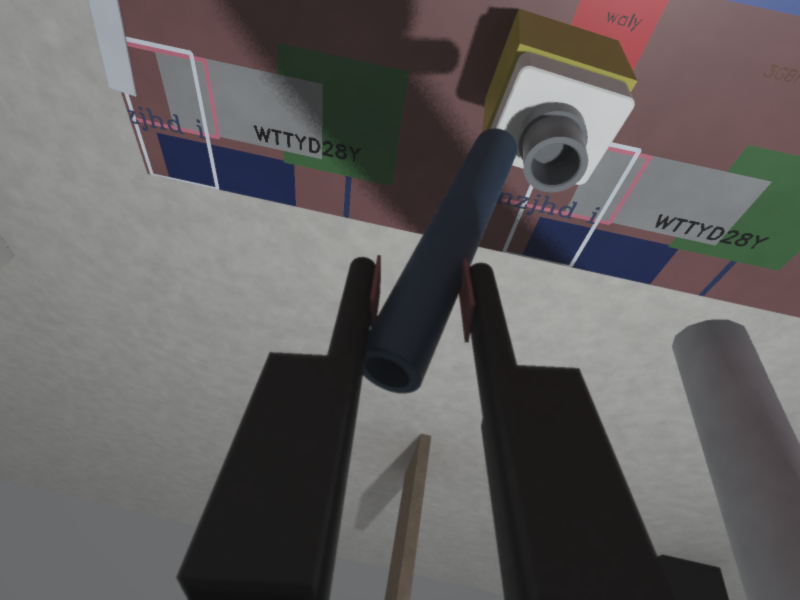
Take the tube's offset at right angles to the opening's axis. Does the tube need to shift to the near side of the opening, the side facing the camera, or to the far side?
far

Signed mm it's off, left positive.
26.4 mm

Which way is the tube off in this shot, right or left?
It's off to the left.

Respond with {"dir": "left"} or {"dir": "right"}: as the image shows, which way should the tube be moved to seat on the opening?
{"dir": "right"}

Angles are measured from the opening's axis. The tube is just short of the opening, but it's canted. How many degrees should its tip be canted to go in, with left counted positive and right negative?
+11°

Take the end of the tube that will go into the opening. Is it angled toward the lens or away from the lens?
Away from the lens
